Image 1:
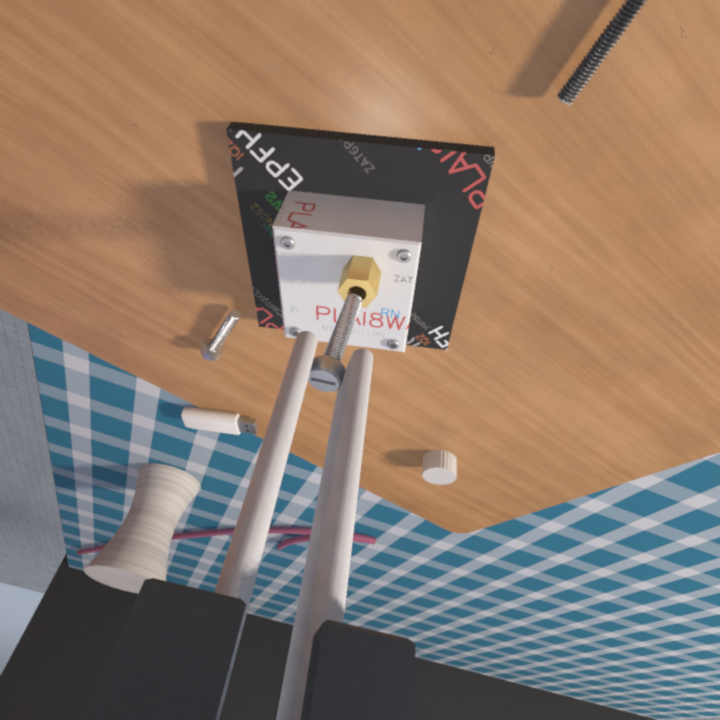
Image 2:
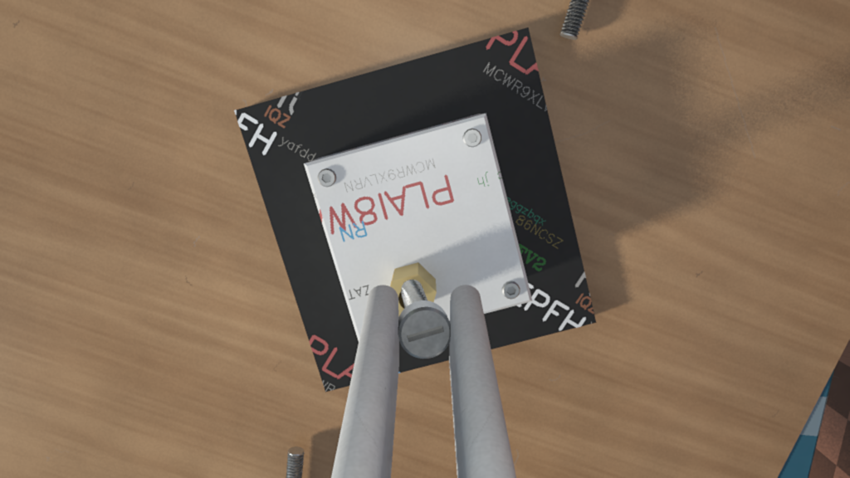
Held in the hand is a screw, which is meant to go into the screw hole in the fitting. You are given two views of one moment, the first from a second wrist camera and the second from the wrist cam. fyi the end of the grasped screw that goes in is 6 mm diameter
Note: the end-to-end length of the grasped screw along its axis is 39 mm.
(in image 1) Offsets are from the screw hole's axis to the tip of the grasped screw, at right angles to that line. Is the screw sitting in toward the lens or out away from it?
out
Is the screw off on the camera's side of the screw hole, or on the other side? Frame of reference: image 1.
the other side
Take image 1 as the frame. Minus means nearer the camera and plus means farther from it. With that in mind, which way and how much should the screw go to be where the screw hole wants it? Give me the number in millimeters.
-3 mm
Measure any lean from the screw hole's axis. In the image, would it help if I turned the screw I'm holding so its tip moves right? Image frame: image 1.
No
